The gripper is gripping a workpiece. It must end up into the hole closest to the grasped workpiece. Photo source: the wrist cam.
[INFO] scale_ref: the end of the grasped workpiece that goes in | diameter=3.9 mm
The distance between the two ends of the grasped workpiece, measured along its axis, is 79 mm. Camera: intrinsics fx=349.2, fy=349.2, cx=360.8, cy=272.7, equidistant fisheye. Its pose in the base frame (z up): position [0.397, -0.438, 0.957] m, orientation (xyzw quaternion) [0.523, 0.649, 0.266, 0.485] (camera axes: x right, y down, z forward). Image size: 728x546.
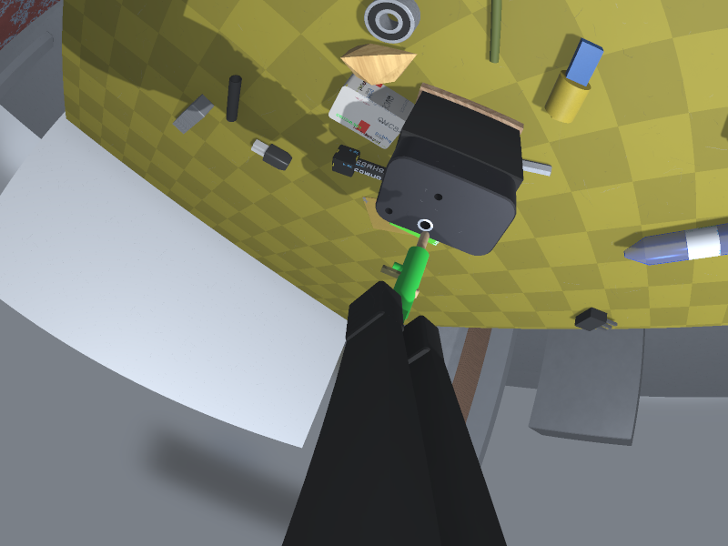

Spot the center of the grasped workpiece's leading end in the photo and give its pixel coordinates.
(425, 233)
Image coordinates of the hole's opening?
(438, 197)
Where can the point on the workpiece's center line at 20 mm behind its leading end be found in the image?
(412, 269)
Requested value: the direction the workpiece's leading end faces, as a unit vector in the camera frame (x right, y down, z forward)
[0.36, -0.79, 0.49]
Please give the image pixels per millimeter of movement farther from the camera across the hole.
1.6
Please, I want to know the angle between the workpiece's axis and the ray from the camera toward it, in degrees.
51
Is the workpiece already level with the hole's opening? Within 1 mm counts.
No
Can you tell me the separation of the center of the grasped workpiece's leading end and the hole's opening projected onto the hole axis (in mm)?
27.3
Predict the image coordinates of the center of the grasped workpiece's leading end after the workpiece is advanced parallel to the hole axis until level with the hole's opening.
(436, 195)
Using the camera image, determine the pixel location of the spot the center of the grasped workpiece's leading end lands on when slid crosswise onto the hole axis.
(427, 234)
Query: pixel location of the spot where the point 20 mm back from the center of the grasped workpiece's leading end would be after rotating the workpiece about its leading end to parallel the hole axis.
(415, 267)
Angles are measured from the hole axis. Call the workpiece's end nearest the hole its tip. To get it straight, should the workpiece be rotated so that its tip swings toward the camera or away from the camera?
Away from the camera
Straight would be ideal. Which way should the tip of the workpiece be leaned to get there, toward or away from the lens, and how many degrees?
Away from the lens, 7°
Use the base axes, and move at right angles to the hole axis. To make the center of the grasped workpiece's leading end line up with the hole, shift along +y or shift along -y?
+y
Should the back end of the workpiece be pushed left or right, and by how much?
Right, 2°
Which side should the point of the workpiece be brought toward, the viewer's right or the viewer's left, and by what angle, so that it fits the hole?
The viewer's left, 2°
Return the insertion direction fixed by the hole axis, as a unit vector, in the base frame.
[0.23, -0.03, -0.97]
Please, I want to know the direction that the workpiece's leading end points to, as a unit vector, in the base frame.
[0.12, 0.01, -0.99]
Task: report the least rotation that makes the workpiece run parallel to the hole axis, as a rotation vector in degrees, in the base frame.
[-2, -7, 0]
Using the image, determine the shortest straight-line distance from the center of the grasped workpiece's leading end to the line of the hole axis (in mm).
1.1
